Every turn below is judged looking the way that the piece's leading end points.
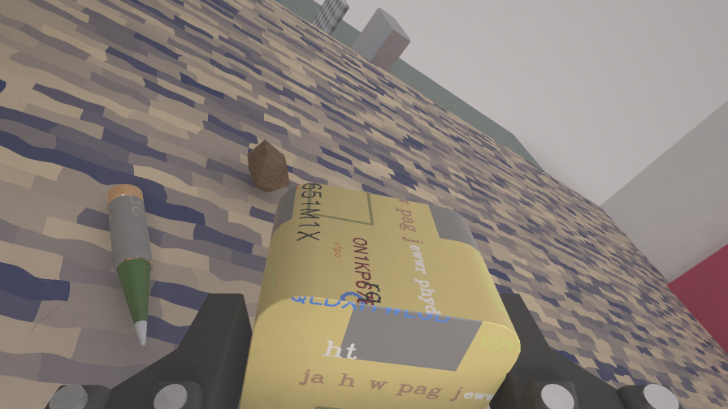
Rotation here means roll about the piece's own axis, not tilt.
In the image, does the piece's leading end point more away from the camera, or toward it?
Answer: Away
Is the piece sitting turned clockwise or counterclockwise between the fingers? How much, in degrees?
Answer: Clockwise, 14°
